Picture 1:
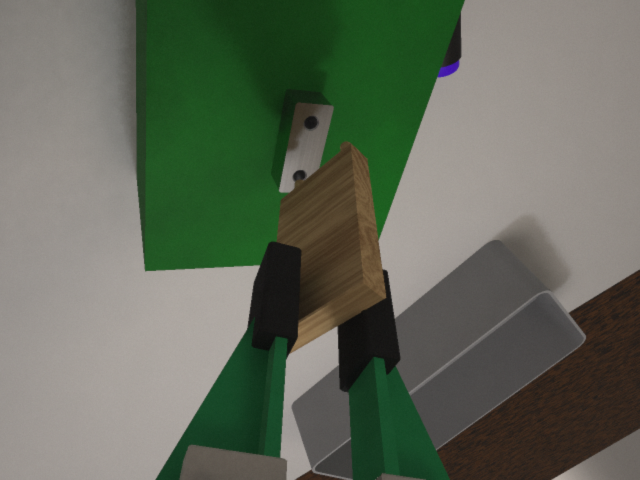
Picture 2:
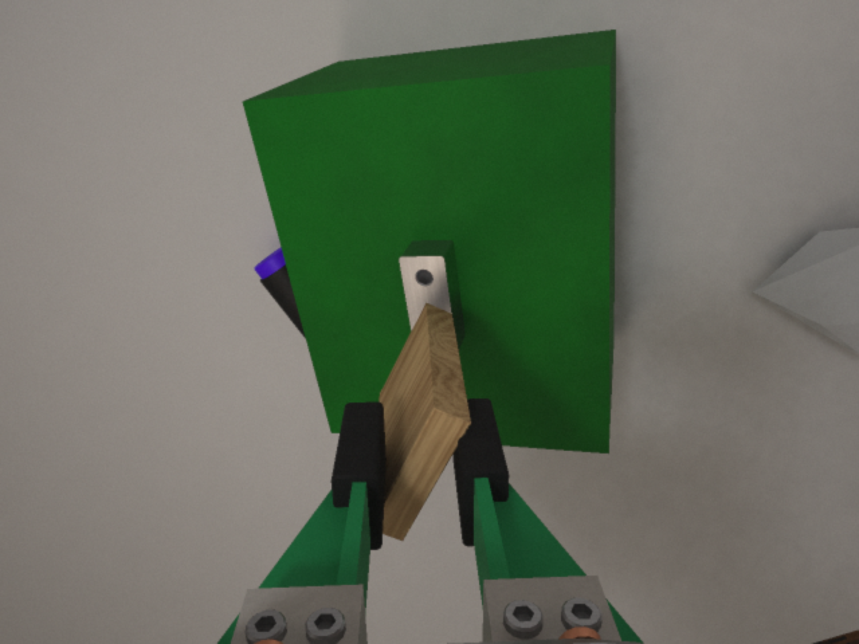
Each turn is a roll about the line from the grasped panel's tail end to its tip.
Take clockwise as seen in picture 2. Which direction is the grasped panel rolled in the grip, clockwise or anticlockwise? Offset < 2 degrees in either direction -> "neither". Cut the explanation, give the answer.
clockwise
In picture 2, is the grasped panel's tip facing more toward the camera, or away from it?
away
